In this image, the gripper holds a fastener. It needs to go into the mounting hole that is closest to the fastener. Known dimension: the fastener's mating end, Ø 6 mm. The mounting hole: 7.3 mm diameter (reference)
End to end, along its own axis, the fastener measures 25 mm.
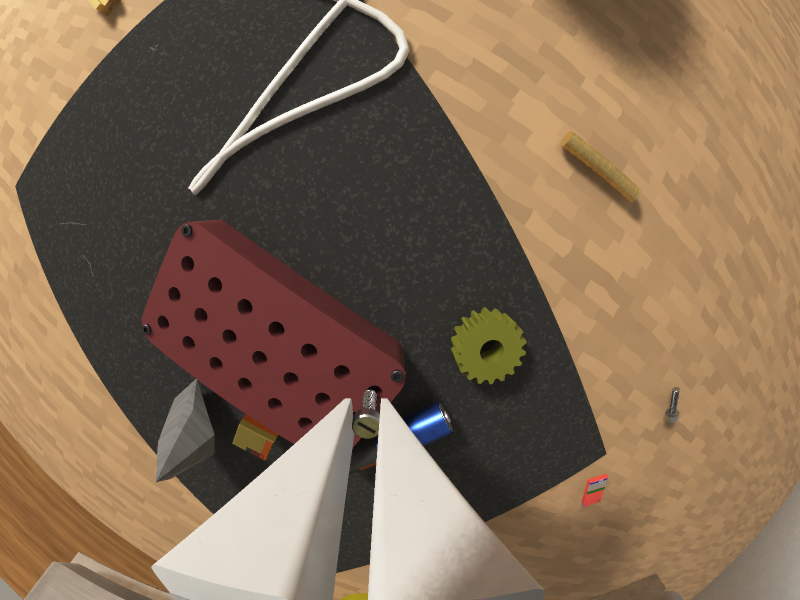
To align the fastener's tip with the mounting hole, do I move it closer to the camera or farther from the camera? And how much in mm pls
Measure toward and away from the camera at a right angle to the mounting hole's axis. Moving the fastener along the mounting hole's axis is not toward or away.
closer, 1.4 mm
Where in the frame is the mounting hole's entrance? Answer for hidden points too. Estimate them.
x=374, y=392
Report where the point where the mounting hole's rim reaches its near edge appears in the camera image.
x=375, y=385
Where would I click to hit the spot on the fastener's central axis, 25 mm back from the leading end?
x=366, y=427
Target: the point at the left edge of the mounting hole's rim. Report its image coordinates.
x=366, y=391
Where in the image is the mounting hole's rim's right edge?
x=382, y=393
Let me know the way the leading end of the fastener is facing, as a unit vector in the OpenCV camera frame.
[-0.03, -0.23, 0.97]
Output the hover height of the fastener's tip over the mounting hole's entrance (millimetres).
0.2 mm
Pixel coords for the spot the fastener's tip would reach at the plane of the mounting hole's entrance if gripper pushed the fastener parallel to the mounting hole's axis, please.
x=370, y=394
